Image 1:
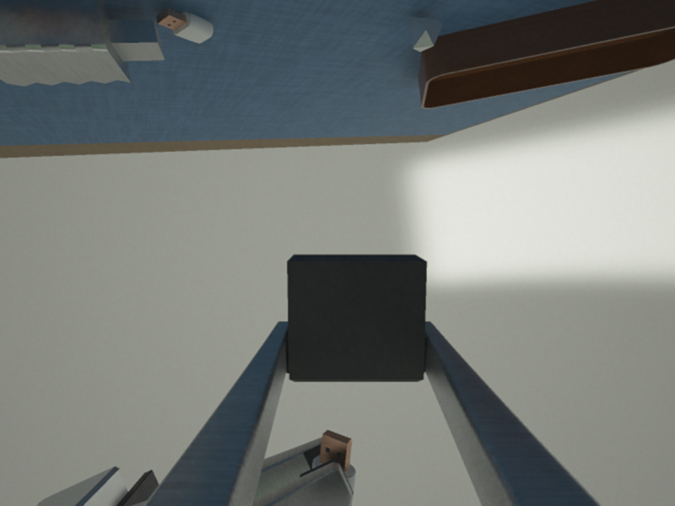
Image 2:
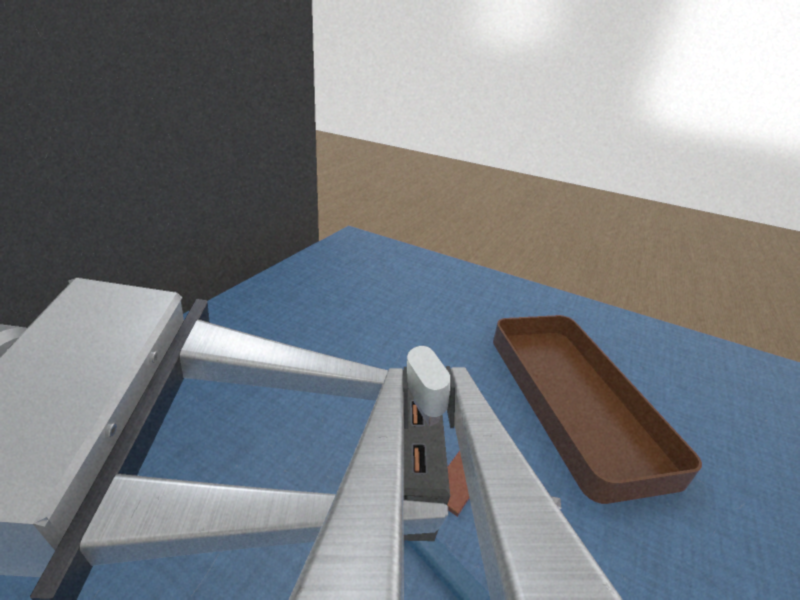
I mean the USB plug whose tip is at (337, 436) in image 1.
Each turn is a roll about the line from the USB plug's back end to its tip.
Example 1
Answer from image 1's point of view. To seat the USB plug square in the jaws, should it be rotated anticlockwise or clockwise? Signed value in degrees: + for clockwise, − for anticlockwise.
-28
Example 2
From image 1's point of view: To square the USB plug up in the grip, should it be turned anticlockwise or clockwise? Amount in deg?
Anticlockwise, 28 degrees
